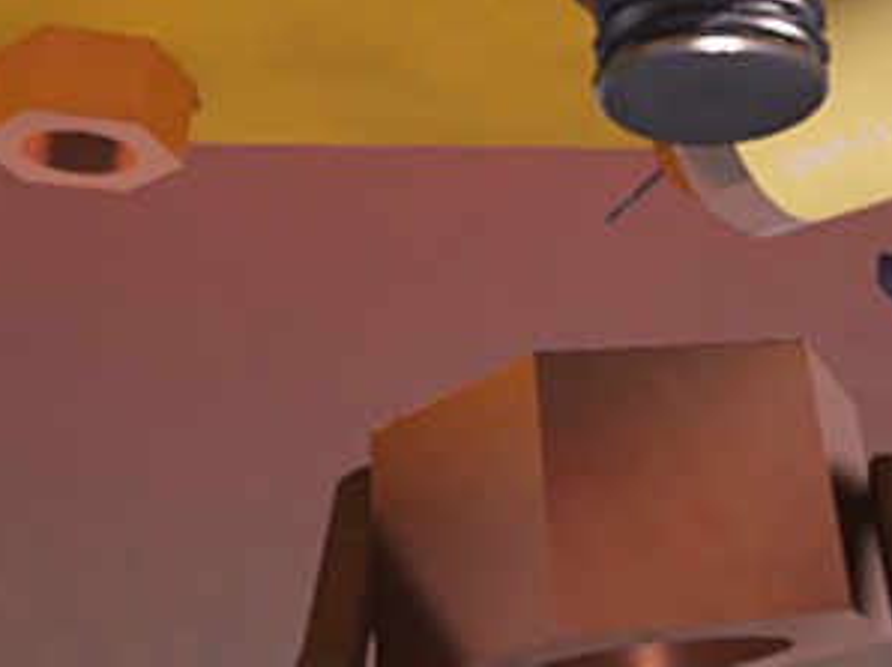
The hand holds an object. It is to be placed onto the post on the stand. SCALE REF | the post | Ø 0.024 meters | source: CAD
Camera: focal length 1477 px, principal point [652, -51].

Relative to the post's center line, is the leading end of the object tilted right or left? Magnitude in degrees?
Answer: Left, 5.3°
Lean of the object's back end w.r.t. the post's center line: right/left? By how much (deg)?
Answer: Right, 5.3°
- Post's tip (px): [713, 100]
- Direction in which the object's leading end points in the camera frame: [-0.12, -0.84, 0.53]
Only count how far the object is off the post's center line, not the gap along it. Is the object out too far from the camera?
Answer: Yes
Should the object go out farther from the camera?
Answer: No
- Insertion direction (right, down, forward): [-0.03, -0.85, 0.53]
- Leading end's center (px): [622, 414]
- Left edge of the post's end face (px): [602, 104]
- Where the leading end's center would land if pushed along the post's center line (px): [617, 118]
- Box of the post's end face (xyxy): [602, 48, 824, 146]
